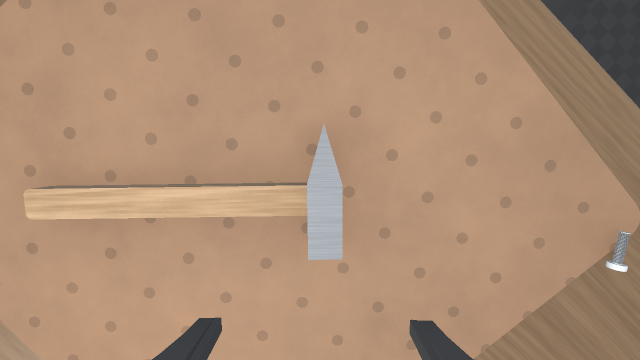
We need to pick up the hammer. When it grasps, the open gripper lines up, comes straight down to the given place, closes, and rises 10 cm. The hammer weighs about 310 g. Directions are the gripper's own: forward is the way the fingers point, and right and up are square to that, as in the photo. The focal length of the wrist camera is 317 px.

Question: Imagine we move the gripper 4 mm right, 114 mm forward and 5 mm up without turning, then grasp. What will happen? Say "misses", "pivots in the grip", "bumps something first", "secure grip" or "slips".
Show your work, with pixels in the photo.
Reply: Open fingertips: [277, 224] and [367, 226]
Their height above the table: 8 mm
Way in: clear.
The fingers overlap it by 14 mm from their tips.
Width at the pads: 22 mm
Once gripped, the pads press on it head-on.
Weight: about 310 g
Center of mass: [305, 203], 21 mm horizontally from the middle of where it's gripped
The pads can hold that.
Answer: secure grip
